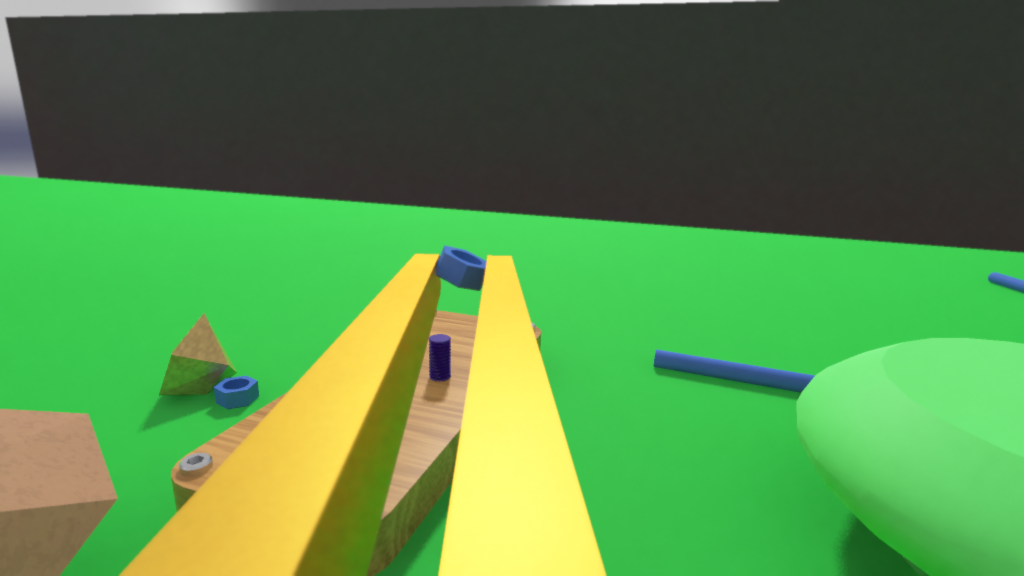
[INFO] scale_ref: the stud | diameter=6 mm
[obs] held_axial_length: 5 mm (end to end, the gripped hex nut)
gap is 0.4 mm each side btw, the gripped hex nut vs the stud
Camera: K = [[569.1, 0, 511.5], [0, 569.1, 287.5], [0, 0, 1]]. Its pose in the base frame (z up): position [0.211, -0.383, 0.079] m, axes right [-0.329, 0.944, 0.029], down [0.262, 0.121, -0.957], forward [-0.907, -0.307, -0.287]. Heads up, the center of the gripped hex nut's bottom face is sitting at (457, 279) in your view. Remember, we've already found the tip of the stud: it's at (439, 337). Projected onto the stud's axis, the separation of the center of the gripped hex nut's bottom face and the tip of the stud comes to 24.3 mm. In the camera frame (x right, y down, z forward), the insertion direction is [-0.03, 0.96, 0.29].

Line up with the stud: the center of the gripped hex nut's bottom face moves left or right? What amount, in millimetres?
4.1 mm left
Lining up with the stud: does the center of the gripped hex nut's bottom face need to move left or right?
left
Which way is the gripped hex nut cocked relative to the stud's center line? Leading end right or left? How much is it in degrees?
21° left
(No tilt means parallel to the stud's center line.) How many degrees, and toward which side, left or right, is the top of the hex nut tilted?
21 degrees, right
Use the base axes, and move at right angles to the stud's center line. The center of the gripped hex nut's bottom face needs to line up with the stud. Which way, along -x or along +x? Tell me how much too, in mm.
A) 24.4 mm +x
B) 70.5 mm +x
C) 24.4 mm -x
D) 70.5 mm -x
C
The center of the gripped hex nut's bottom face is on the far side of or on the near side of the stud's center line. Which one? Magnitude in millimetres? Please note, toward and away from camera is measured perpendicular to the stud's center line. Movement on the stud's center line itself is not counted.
28.9 mm to the near side
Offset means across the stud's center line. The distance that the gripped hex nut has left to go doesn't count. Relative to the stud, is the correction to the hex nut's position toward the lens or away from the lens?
Away from the lens
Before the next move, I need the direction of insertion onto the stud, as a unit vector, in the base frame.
[0.00, 0.00, -1.00]
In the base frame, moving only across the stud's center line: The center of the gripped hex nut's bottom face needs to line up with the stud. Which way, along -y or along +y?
-y
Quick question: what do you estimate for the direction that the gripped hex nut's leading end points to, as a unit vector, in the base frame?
[0.12, -0.34, -0.93]
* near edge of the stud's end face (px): (439, 341)
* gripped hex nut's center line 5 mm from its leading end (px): (466, 257)
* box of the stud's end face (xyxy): [428, 333, 450, 341]
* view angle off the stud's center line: 68°
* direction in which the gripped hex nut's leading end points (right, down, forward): [-0.39, 0.88, 0.26]
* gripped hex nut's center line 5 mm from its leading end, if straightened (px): (457, 255)
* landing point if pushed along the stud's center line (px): (457, 387)
